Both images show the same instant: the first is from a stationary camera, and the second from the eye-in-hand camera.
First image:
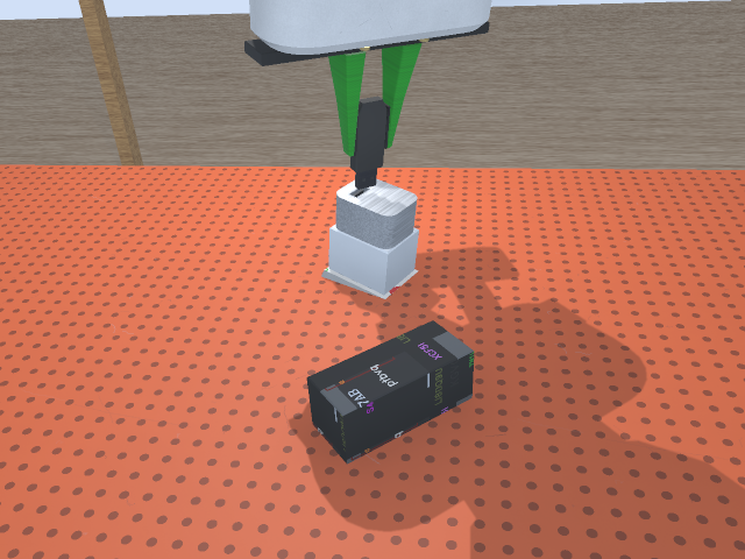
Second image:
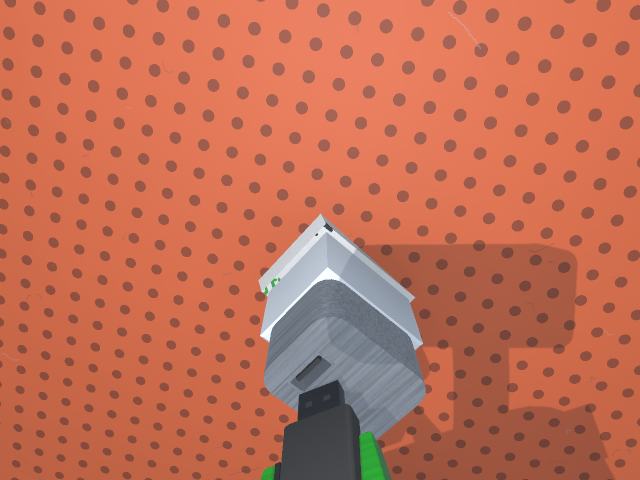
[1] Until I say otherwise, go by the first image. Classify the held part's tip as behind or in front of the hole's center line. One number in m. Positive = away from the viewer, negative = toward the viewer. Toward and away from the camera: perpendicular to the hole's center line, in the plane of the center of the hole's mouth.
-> -0.0022
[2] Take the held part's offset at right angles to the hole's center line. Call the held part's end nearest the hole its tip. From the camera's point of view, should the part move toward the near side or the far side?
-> Toward the far side.
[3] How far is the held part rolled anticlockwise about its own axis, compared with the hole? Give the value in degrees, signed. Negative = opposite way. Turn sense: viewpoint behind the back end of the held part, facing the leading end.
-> -23
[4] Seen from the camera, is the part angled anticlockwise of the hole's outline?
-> No
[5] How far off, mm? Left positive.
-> -3.3 mm
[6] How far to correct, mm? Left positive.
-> 3.3 mm
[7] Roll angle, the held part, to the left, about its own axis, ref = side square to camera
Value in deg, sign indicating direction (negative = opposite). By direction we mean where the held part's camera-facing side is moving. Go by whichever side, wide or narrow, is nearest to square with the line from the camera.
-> -32
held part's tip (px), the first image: [365, 186]
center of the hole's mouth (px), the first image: [359, 191]
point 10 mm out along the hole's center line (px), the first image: [360, 176]
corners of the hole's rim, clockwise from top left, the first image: [349, 194], [362, 186], [369, 189], [356, 197]
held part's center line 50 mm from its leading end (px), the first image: [370, 103]
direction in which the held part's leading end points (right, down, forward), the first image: [-0.05, 0.79, 0.61]
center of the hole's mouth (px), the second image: [310, 373]
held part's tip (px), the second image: [321, 392]
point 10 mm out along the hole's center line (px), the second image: [310, 397]
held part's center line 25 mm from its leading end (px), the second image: [321, 464]
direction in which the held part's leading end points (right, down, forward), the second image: [0.00, -0.39, 0.92]
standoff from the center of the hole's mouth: 0.0051 m
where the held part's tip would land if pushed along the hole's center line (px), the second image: [321, 380]
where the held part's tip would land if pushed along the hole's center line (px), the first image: [365, 193]
